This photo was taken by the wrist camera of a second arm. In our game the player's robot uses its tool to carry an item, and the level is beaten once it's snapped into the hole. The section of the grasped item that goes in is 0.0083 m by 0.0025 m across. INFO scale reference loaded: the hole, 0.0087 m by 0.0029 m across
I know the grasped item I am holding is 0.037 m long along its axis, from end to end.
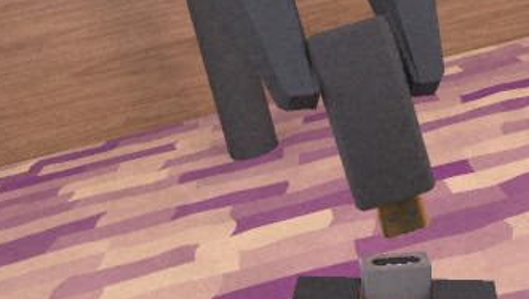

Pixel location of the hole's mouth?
(396, 261)
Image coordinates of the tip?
(406, 230)
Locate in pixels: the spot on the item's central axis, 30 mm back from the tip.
(358, 68)
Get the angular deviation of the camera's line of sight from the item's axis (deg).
64°
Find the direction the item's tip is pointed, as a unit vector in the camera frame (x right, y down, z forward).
[0.26, 0.94, 0.21]
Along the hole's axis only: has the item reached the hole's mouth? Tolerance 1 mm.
No
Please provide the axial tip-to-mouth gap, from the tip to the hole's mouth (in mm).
6.5 mm
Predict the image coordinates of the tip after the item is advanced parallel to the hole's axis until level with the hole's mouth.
(406, 266)
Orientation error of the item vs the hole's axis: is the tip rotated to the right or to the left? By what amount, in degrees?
Right, 16°
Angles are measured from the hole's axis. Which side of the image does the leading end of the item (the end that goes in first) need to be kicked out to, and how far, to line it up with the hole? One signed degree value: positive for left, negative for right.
16°
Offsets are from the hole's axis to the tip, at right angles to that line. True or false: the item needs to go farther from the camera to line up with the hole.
True
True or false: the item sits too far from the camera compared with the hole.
False
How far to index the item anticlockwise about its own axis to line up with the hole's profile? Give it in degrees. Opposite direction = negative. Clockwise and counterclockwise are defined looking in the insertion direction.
+5
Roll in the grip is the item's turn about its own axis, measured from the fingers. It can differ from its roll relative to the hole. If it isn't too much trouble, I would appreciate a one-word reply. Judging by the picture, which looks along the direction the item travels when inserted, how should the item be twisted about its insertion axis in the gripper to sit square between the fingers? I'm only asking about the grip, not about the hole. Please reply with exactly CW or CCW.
CCW
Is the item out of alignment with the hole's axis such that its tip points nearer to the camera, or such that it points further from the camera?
Further
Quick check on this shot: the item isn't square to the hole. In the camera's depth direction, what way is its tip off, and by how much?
Away from the camera, 3°
